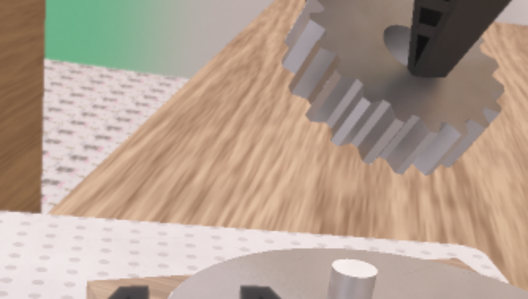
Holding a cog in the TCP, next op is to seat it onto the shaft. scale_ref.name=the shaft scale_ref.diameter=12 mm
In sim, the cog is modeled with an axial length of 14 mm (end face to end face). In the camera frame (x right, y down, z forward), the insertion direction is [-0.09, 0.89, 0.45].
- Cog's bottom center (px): (377, 90)
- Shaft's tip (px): (354, 268)
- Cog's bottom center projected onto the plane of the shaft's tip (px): (345, 266)
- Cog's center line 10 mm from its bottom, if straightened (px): (385, 48)
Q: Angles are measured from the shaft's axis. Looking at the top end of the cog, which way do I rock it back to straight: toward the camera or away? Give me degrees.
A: Away from the camera, 27°
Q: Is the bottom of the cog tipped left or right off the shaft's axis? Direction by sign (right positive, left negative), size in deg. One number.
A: -22
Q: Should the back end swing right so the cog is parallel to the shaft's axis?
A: No
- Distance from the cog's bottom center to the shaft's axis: 2 mm
